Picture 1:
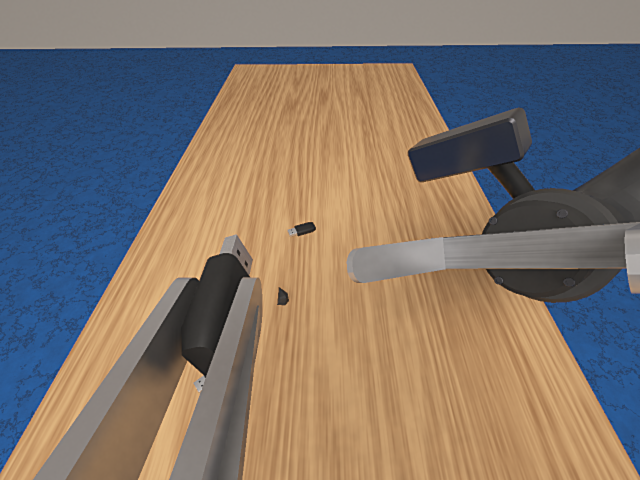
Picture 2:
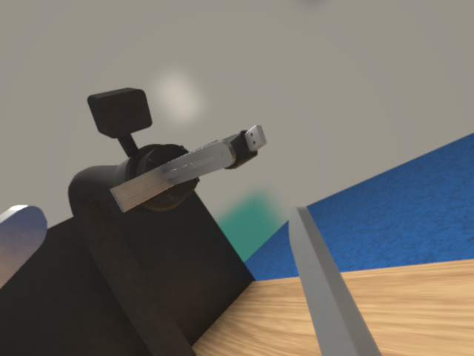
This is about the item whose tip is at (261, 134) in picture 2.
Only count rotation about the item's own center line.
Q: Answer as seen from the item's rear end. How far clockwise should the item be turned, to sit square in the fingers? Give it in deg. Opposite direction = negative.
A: 20

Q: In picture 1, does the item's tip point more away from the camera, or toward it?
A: Away

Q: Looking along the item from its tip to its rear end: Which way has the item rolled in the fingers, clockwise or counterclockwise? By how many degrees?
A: Clockwise, 20 degrees

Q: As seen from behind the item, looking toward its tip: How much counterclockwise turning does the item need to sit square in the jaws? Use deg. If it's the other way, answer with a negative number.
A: -20

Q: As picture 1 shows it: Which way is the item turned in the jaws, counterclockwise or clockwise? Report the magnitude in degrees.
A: Counterclockwise, 20 degrees
